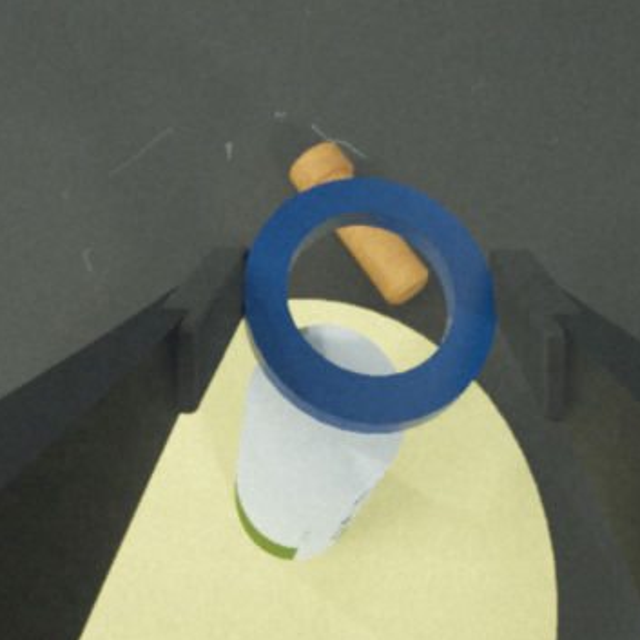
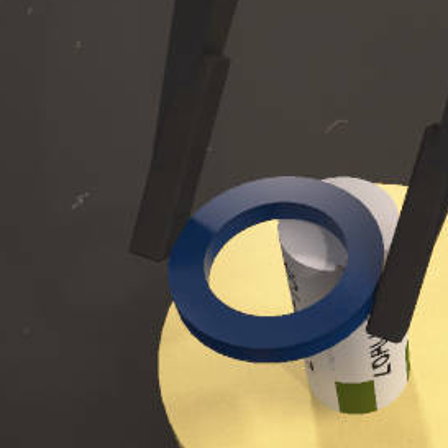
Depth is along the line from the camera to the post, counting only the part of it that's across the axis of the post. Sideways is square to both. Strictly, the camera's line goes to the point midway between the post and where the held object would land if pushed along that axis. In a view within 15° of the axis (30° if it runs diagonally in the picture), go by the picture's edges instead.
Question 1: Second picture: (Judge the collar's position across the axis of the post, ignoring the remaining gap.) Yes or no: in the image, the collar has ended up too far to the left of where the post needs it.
Yes
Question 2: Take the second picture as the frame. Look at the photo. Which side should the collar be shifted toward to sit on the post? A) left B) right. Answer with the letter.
B
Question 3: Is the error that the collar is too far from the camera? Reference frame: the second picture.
No
